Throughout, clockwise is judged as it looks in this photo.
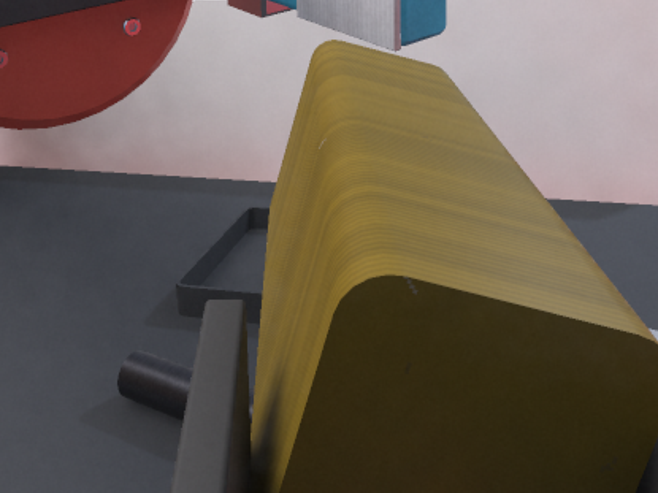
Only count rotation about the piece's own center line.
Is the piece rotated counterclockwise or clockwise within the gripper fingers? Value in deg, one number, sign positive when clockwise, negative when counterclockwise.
16
